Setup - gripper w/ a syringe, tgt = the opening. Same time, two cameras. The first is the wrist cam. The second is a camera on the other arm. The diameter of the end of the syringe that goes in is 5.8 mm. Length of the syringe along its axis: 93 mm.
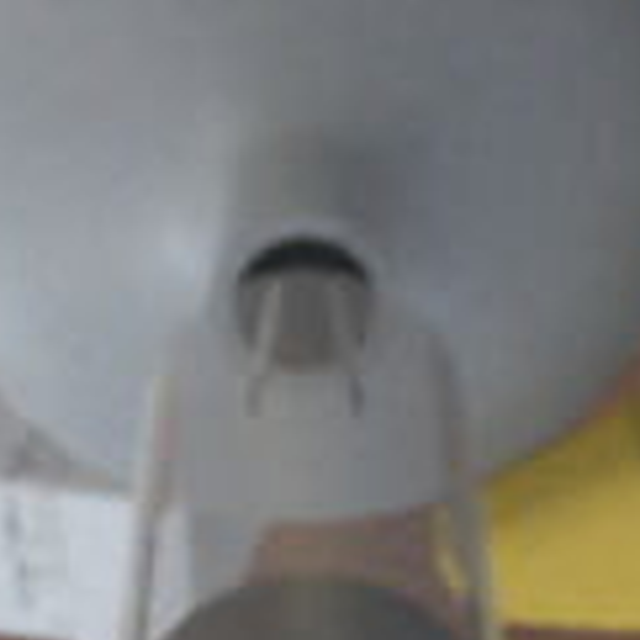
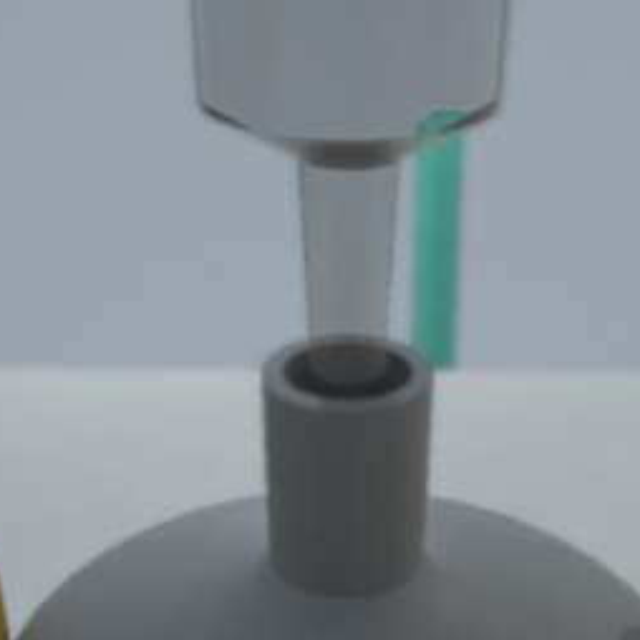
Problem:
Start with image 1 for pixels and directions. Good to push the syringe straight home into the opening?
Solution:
Yes. It's lined up and straight, so slide it straight in.
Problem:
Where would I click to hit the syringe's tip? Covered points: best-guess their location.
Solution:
(304, 307)
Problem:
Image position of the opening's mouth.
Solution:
(304, 306)
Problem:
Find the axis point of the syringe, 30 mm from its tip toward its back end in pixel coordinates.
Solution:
(308, 555)
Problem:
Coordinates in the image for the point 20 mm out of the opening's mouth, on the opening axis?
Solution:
(306, 459)
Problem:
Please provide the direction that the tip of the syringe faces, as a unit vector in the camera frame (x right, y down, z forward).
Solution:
[-0.01, -0.54, 0.84]
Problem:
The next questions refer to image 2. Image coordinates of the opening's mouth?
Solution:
(347, 370)
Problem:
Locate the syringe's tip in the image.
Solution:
(347, 368)
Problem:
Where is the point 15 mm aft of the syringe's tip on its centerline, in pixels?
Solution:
(349, 115)
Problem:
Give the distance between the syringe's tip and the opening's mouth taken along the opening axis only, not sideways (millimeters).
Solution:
0.1 mm
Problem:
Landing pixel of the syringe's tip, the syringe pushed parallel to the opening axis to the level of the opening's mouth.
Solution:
(347, 370)
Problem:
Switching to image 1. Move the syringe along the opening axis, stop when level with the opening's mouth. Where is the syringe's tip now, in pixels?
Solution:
(304, 306)
